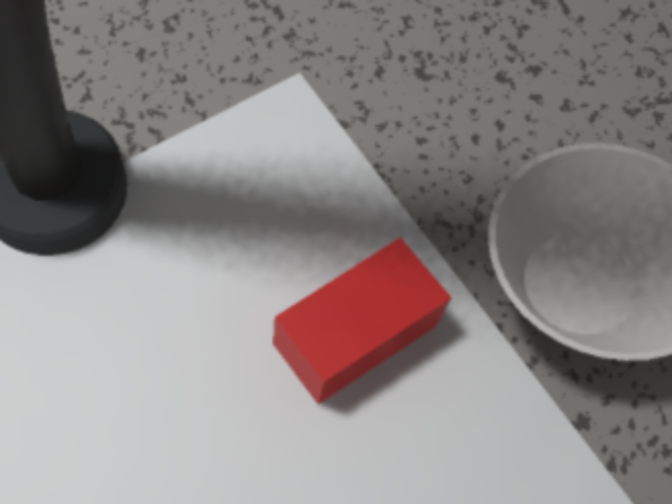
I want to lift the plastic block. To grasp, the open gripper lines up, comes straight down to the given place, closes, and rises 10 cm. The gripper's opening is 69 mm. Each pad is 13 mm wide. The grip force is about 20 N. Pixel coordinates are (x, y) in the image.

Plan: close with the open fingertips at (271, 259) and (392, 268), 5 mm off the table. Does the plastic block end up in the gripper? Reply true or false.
false
